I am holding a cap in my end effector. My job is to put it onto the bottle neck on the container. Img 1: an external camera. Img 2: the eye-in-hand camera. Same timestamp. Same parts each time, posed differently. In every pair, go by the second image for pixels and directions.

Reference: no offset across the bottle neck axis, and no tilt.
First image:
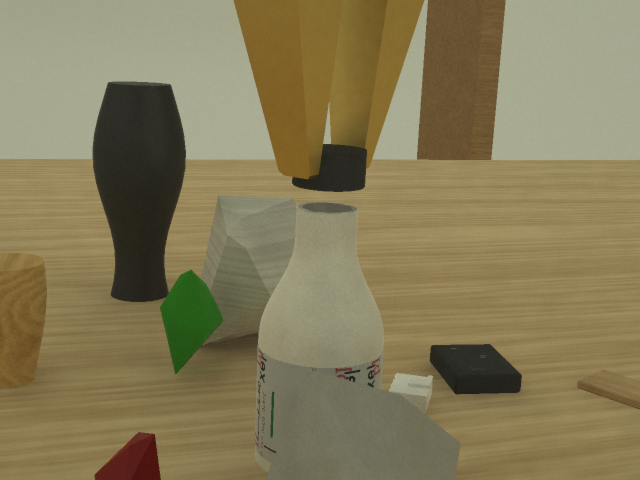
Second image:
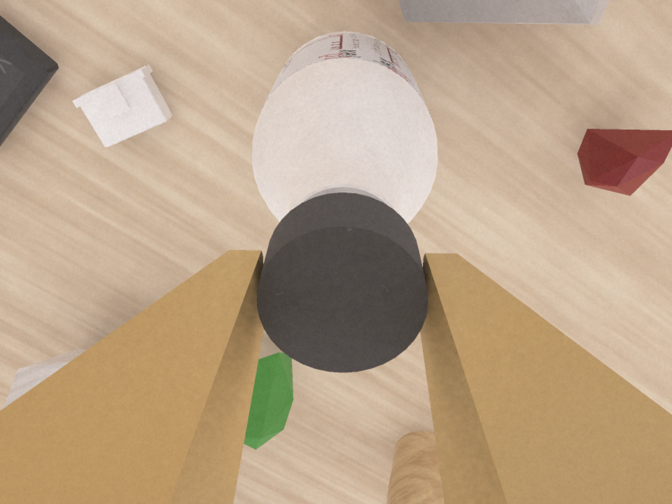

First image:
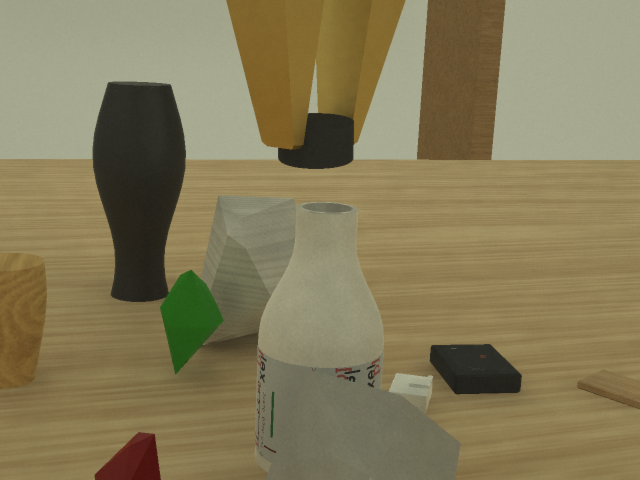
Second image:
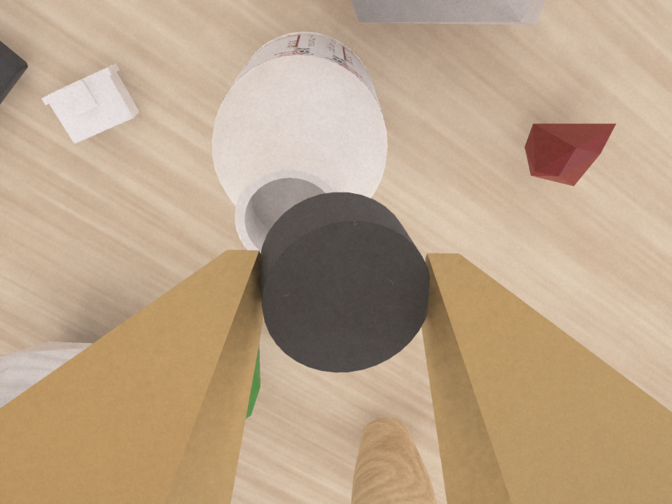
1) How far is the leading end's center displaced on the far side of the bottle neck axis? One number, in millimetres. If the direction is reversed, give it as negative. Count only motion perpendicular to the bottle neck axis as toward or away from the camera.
-1
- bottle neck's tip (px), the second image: (291, 221)

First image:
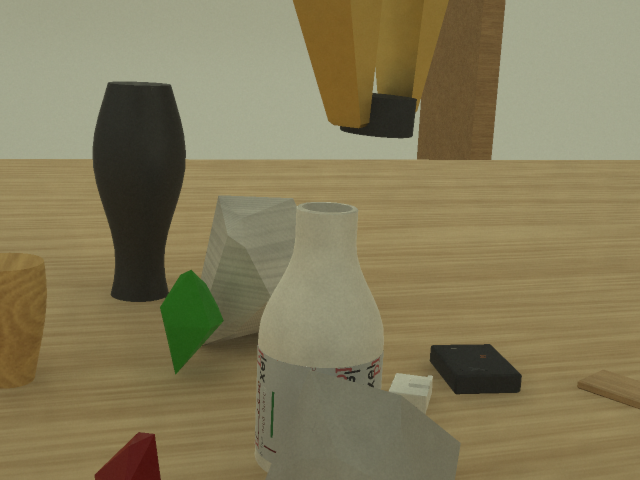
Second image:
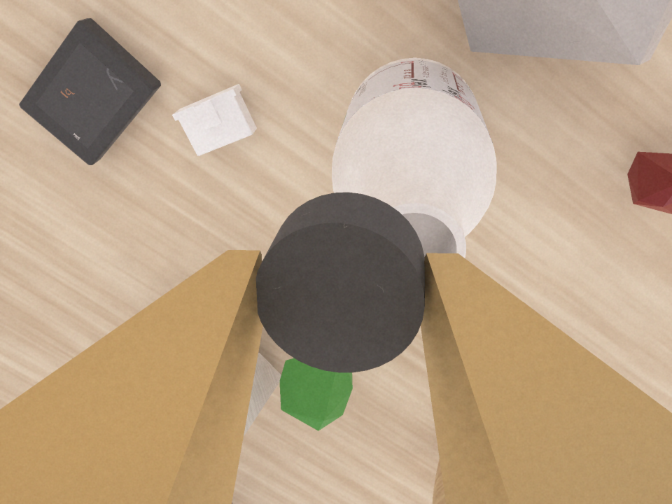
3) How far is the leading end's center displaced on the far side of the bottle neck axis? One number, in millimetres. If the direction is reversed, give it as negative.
-9
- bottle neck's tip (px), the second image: (414, 251)

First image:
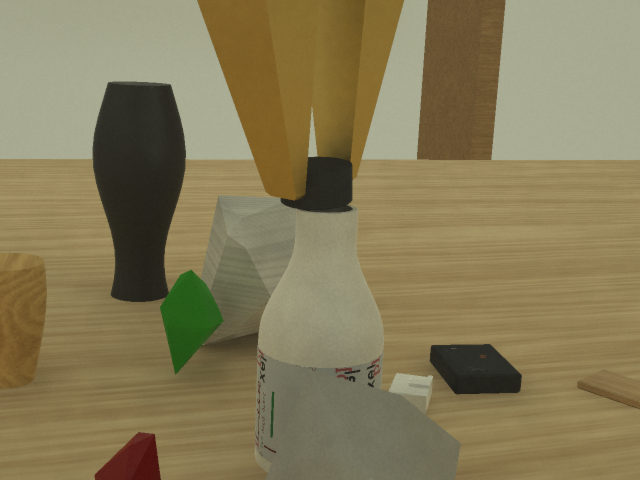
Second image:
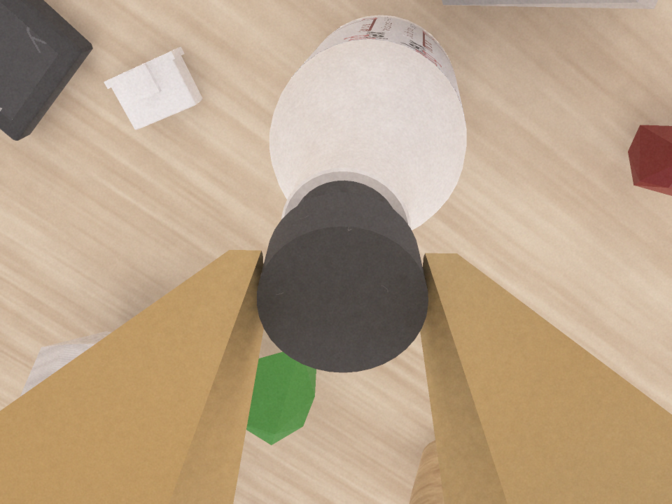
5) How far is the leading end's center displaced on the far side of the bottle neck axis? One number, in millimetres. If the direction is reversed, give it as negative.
4
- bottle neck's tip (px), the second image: (345, 231)

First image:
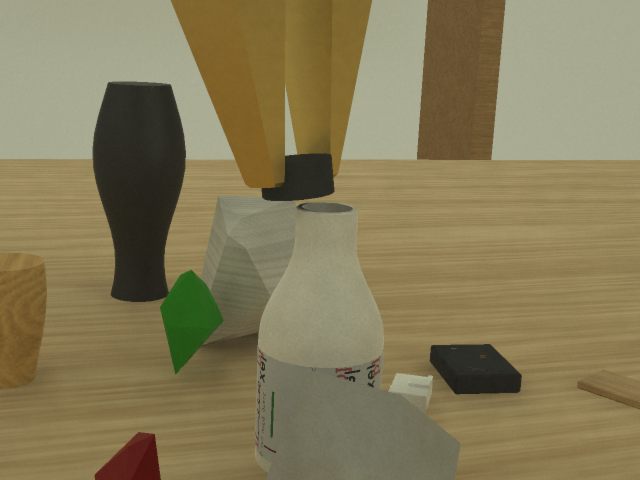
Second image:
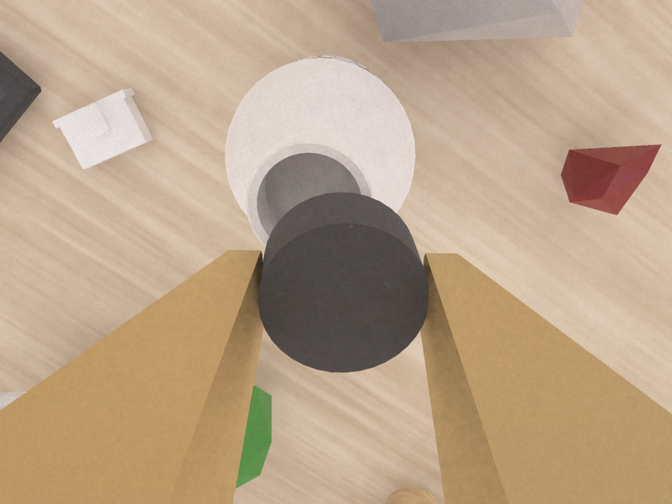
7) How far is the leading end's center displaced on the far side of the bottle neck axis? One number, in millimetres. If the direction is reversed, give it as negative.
7
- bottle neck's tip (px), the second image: (309, 205)
